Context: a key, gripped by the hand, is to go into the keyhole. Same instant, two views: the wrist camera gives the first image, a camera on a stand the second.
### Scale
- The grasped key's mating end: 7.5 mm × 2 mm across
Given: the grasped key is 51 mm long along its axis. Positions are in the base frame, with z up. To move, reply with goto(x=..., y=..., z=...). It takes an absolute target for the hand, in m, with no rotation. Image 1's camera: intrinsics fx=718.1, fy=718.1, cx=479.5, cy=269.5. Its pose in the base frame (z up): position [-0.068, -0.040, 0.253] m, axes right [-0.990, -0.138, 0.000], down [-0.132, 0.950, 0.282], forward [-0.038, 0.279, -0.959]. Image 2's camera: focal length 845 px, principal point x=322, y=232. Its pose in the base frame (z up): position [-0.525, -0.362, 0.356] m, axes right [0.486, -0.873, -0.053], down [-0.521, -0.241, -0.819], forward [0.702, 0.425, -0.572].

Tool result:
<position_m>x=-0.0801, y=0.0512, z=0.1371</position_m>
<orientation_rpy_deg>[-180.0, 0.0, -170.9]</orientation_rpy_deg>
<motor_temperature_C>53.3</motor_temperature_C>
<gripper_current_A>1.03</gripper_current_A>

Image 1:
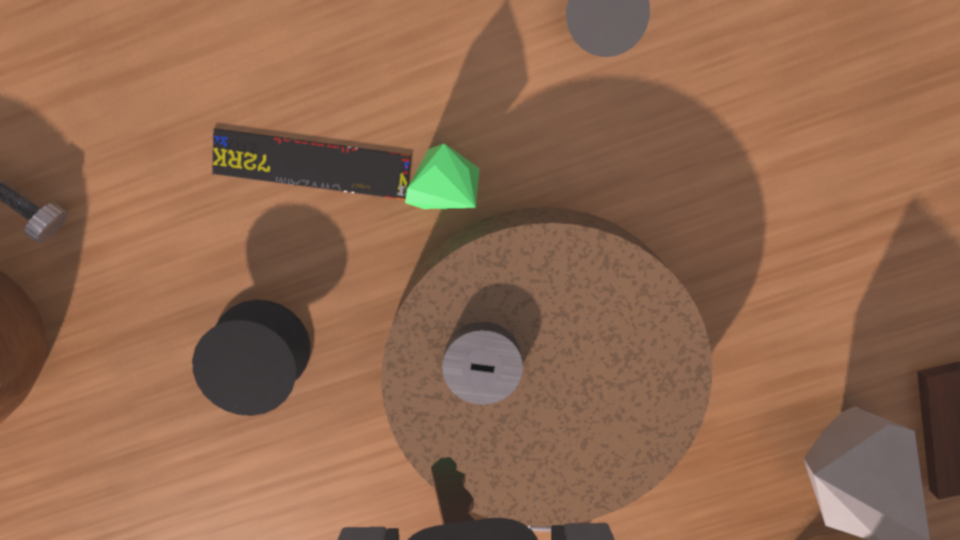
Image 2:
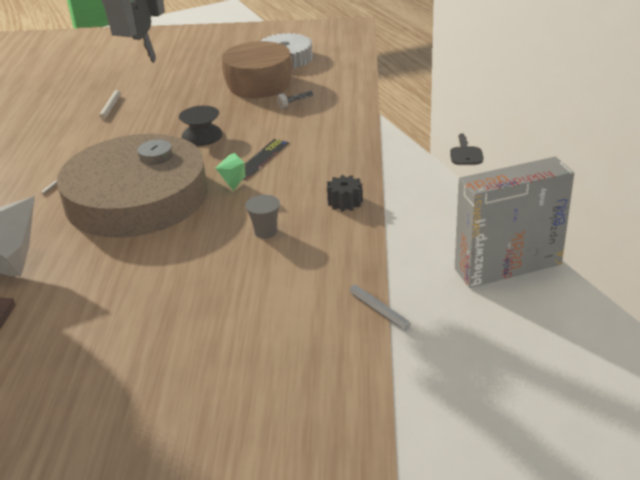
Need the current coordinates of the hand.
x=-0.0801, y=0.0512, z=0.1371

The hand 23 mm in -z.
goto(x=-0.0801, y=0.0512, z=0.1141)
